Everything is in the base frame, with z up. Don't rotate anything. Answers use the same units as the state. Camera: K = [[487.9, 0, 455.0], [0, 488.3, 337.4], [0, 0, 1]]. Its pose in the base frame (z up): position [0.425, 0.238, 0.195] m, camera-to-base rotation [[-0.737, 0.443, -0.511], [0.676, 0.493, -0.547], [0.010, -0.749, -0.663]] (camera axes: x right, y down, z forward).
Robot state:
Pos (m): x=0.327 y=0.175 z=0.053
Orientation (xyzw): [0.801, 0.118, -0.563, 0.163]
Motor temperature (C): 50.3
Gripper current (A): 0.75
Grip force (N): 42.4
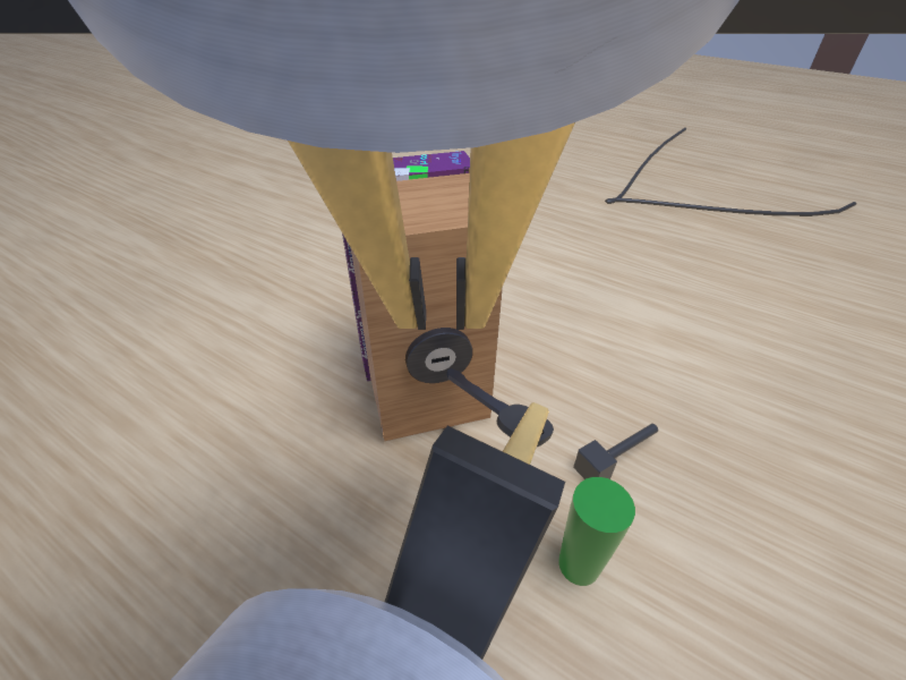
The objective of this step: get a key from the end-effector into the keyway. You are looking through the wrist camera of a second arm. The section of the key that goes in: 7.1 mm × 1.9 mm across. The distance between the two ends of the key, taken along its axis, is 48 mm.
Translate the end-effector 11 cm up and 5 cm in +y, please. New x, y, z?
x=0.327 y=0.225 z=0.163
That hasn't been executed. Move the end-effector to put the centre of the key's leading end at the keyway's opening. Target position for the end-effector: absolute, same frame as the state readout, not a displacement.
x=0.325 y=0.167 z=0.052
